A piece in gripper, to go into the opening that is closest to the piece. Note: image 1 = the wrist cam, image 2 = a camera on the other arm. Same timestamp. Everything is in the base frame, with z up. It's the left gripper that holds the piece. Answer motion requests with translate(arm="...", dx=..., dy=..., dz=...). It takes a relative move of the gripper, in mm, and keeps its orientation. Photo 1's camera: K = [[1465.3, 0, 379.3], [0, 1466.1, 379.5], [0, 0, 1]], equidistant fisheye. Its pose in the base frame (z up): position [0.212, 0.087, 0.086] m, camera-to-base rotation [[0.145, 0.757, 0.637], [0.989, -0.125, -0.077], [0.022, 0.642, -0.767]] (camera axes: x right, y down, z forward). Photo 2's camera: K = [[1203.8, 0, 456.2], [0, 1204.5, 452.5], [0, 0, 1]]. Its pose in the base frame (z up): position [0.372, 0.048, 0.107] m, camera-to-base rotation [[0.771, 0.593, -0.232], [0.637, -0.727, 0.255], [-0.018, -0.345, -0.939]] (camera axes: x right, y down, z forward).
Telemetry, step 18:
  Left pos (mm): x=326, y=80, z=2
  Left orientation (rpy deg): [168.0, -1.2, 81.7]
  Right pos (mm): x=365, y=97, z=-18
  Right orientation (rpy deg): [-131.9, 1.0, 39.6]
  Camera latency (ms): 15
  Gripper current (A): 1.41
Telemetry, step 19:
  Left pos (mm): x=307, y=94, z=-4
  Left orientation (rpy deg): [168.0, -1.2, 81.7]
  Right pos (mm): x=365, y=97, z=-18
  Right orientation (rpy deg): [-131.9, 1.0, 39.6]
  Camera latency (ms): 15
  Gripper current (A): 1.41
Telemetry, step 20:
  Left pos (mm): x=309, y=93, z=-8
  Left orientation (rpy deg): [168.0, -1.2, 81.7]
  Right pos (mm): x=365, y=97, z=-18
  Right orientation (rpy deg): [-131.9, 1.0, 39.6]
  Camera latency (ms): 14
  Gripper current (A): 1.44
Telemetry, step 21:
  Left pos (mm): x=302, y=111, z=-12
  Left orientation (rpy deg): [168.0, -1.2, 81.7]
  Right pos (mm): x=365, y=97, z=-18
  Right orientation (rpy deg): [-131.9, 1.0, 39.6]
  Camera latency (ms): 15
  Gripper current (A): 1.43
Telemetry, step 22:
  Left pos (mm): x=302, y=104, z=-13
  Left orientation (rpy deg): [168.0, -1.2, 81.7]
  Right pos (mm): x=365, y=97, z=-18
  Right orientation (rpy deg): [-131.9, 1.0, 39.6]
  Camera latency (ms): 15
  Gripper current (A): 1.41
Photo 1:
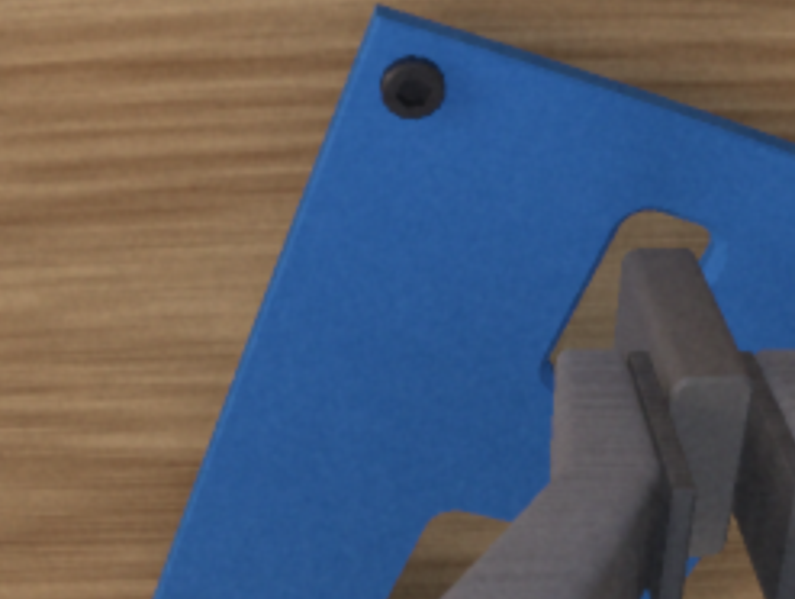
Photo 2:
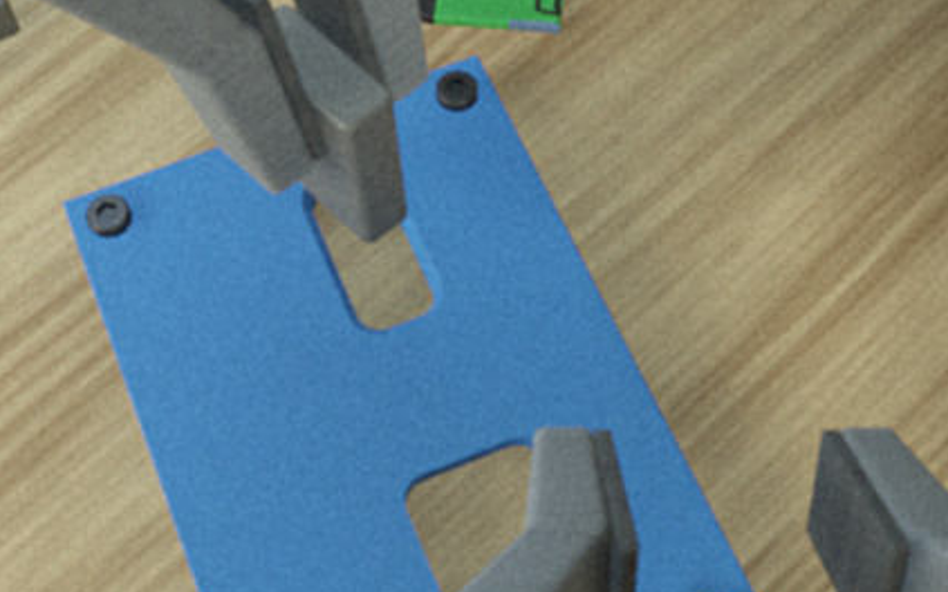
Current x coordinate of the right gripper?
365 mm
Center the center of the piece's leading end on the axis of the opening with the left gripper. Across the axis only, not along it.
translate(arm="left", dx=5, dy=0, dz=0)
